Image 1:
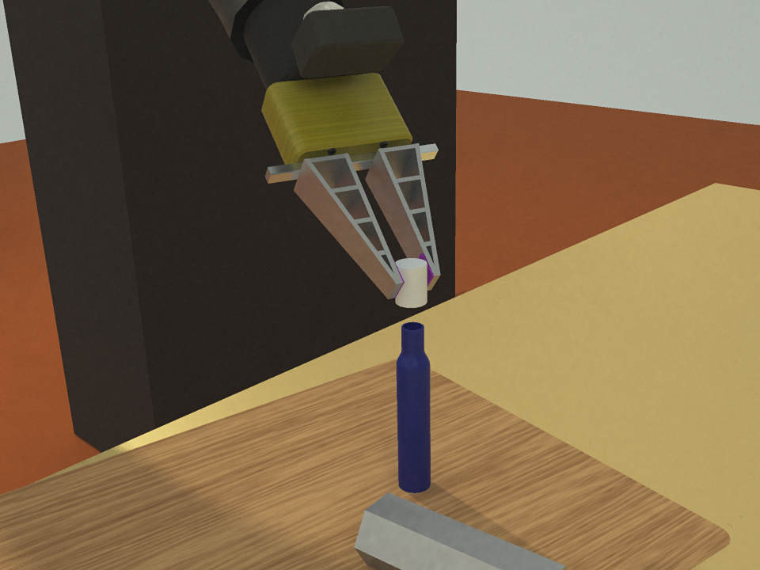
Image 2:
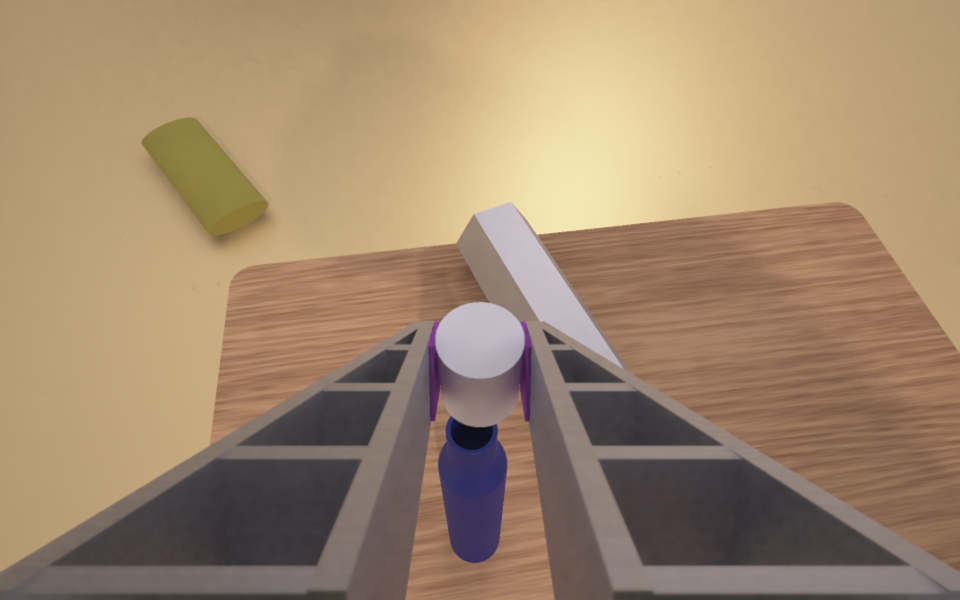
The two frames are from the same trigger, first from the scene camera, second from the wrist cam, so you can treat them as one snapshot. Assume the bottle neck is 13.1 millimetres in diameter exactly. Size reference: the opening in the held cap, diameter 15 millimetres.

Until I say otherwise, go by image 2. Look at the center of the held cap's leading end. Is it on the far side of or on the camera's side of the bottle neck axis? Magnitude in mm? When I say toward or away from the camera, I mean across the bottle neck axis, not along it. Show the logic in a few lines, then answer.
Image 2: bottom at [480, 391], bottle neck at [471, 429]
Image 1: bottom at [411, 302], bottle neck at [412, 326]
Let g be the gap along the axis, d the offset away from image 2's camera, and s the offset to the right in image 2
s ≈ 2.1 mm
In image 2 it looks 8.5 mm out along the axis: 0.39 g + 0.92 d - 0.02 s = 8.5
In image 1 it looks 13.5 mm out along the axis: 0.92 g - 0.34 d - 0.2 s = 13.5
Solving: g = 16.0 mm, d = 2.5 mm
Answer: Far side, 2.5 mm
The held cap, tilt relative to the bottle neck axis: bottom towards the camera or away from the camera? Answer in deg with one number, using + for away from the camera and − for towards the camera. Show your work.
Bottom at [480, 391]
20 mm back along its center line: [480, 346]
If it were straight, that would be at [480, 346]
The difference has a component of 0.0 px away from the camera
At about 4.25 px/mm, that's 0.0 / 4.25 = 0.0 mm
Its back end leans asin(0.0 / 20) = 0° that way
Answer: 0
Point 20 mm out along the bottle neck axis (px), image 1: [412, 293]
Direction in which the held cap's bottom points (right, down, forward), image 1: [0.02, 0.93, 0.36]
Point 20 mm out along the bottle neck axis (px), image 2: [470, 393]
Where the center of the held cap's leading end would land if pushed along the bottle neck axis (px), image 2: [480, 420]
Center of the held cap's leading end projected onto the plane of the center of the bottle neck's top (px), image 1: [411, 328]
